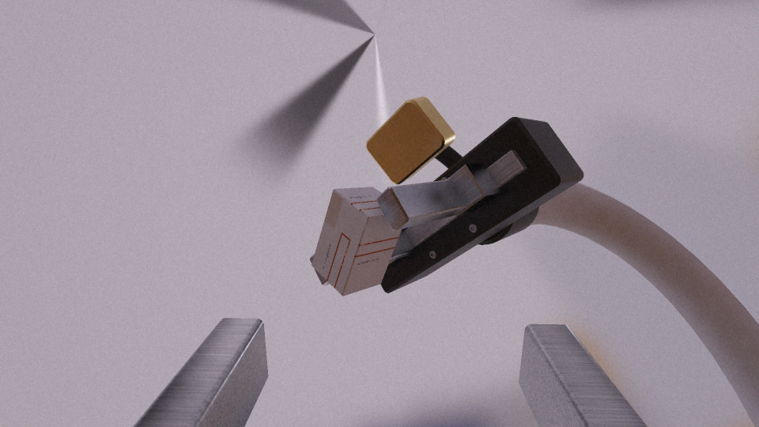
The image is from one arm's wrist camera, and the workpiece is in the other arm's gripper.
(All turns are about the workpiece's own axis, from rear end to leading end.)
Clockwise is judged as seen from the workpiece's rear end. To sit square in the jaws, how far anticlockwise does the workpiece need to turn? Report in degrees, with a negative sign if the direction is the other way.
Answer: +29.6
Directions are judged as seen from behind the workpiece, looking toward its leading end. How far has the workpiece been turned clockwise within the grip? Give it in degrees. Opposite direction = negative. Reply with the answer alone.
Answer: +29.6
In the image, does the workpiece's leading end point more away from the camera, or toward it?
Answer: Toward
